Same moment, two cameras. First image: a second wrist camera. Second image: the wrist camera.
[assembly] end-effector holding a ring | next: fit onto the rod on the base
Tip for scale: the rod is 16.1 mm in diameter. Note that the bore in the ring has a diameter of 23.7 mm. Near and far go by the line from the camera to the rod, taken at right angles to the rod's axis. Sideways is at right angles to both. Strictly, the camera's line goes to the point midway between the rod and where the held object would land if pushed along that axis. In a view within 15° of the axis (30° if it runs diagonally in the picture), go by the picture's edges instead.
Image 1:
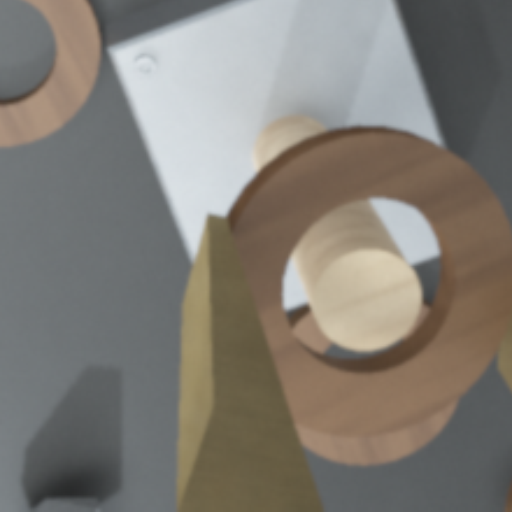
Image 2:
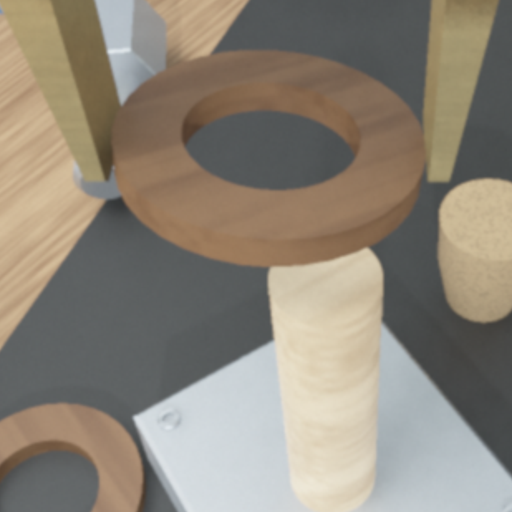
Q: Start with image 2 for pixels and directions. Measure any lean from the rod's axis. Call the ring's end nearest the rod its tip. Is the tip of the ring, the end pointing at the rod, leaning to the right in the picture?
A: No
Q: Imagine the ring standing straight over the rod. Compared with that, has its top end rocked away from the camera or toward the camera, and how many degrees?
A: Away from the camera, 7 degrees.
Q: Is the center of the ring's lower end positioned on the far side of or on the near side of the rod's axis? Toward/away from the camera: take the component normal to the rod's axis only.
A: Far side
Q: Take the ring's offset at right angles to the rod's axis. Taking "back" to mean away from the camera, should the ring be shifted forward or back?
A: forward
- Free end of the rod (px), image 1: [367, 300]
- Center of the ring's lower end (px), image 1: [357, 274]
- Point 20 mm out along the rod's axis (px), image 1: [402, 371]
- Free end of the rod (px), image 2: [325, 278]
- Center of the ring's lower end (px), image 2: [270, 160]
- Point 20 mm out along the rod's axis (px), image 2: [322, 179]
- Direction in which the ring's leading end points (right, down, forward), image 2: [-0.10, 0.76, 0.65]
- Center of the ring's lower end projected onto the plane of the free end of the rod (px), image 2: [276, 227]
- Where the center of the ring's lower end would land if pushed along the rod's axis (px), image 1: [335, 231]
